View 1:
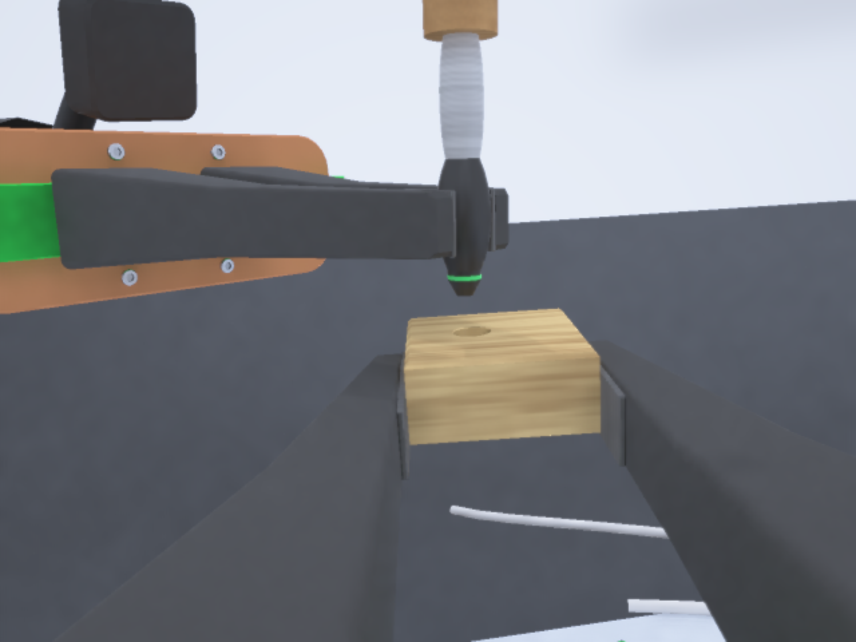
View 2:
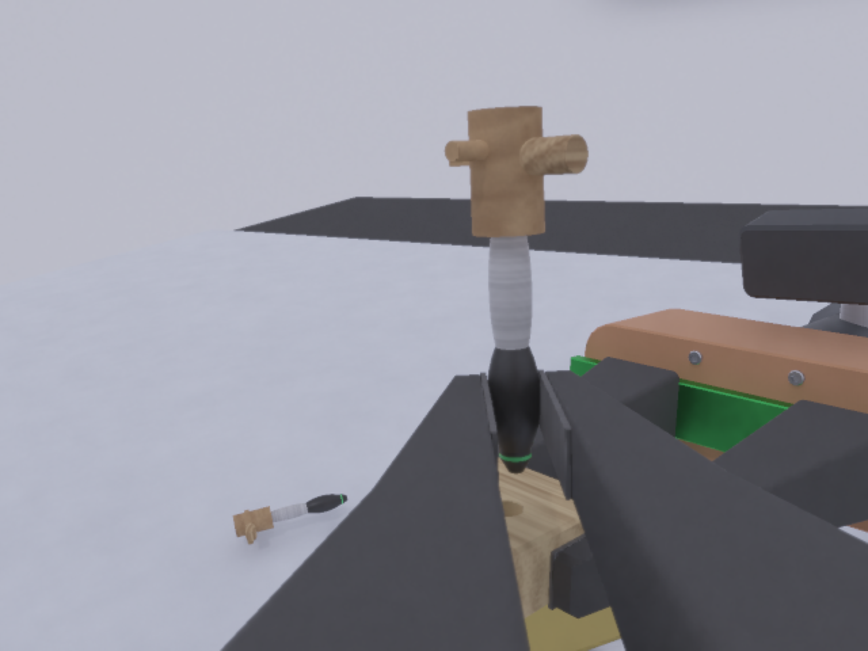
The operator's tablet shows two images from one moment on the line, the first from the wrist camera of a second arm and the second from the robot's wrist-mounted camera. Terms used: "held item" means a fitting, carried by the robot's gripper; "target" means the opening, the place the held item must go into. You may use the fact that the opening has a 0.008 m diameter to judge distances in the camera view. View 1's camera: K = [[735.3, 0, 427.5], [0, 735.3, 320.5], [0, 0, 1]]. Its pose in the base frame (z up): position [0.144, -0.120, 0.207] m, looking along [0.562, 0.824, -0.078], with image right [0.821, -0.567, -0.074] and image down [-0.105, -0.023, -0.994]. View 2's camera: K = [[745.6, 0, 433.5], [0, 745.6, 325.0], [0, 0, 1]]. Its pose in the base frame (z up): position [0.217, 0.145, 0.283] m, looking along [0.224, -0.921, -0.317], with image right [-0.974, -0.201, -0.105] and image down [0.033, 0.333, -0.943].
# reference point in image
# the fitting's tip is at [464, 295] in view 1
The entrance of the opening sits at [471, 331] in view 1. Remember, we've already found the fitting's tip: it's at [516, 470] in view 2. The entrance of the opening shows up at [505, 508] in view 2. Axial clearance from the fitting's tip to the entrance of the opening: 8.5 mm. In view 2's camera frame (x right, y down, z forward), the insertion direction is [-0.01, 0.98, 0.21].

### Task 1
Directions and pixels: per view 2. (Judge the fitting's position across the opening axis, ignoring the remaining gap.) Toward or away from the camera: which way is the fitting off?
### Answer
Away from the camera

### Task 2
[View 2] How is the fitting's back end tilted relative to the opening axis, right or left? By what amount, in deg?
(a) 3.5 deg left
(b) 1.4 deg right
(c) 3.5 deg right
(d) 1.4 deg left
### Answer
a

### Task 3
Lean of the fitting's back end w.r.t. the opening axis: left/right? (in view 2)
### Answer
Left
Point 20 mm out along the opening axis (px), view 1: [466, 238]
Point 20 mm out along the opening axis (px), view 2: [507, 421]
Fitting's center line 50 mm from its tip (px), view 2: [508, 240]
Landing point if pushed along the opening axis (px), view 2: [514, 506]
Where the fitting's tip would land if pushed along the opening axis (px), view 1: [467, 334]
